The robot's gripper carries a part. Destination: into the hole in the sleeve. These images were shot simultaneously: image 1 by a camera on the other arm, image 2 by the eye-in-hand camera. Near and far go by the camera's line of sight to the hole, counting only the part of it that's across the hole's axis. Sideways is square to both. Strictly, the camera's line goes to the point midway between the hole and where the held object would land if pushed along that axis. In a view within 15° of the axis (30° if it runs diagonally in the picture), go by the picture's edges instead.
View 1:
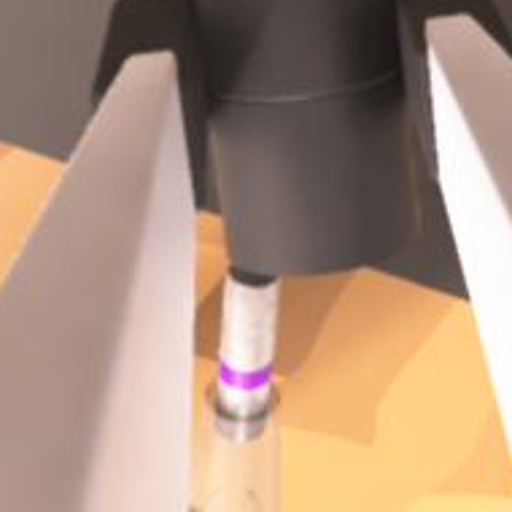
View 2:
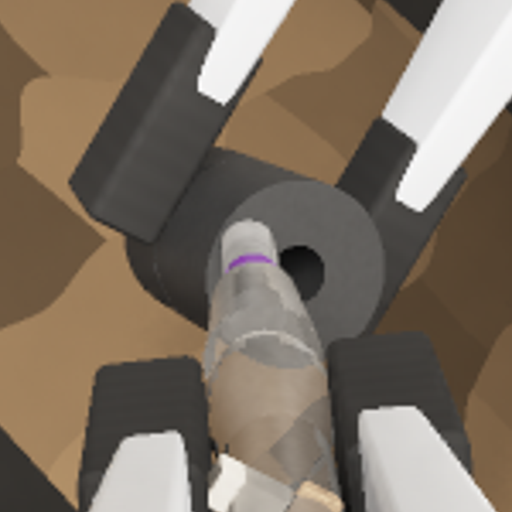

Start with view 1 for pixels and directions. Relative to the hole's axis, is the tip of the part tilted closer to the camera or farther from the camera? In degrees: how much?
17° closer
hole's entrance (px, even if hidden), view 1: [324, 240]
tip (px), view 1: [253, 271]
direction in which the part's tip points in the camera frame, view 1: [0.10, -0.93, -0.36]
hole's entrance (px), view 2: [297, 274]
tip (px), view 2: [247, 245]
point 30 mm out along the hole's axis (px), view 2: [454, 351]
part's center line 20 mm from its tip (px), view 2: [259, 335]
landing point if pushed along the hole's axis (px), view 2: [240, 241]
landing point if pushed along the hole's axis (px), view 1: [251, 250]

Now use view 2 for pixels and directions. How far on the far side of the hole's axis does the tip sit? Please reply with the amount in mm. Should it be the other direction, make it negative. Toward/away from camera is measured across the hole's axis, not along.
-6.1

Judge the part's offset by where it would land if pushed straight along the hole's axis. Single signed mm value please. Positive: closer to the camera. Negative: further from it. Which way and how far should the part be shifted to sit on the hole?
-6.1
